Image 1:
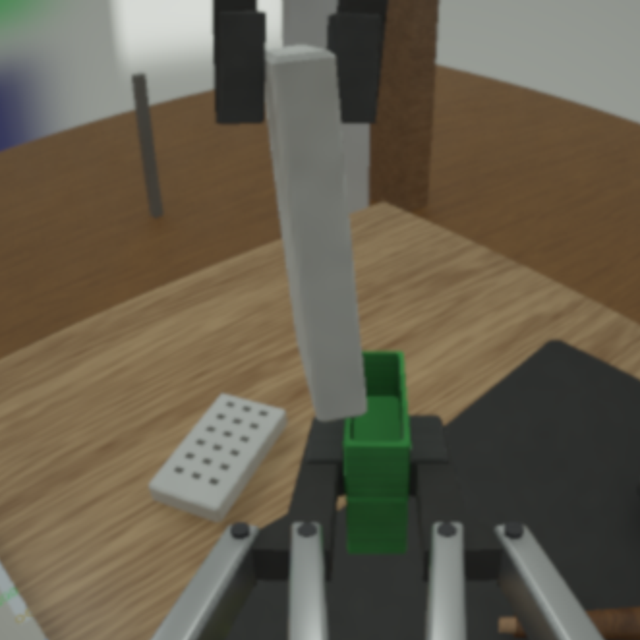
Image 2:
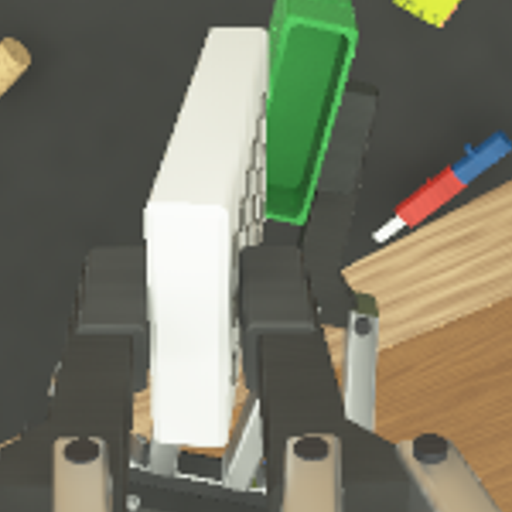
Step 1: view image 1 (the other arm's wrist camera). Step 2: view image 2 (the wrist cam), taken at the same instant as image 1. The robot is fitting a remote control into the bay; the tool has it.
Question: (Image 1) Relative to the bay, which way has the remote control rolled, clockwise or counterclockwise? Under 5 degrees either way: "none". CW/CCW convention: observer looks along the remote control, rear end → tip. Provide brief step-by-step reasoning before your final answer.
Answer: Across its tip, its midline runs from [311, 379] to [346, 373]
Matched to the bay, that would run from [311, 377] to [346, 374]
So it's rolled about 12° counterclockwise
Answer: counterclockwise
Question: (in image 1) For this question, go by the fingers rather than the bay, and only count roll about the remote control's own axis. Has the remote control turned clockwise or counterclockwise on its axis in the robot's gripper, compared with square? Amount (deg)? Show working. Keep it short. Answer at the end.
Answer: Across its tip, its midline runs from [311, 379] to [346, 373]
Square in the fingers, that would run from [311, 379] to [346, 373]
So it's rolled about 0°
Answer: 0 degrees
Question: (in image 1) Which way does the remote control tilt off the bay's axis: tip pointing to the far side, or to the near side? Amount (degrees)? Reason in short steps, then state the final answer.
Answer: If it were straight, the remote control would be seen about 60° from end-on
It's seen about 59° from end-on
Its rear end leans 60 - 59 = 1° to the near side, so its tip points to the far side
Answer: 1 degree to the far side
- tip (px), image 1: [329, 376]
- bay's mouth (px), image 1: [377, 392]
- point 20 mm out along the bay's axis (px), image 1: [377, 327]
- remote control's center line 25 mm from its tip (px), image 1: [318, 292]
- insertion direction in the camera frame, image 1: [0.00, 0.84, 0.55]
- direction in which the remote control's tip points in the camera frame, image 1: [0.07, 0.83, 0.56]
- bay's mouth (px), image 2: [296, 124]
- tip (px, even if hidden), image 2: [238, 123]
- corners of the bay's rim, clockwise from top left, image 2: [291, 22], [351, 36], [300, 220], [243, 208]
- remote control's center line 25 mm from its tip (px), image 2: [227, 171]
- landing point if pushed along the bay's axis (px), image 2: [239, 113]
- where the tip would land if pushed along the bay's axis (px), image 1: [329, 393]
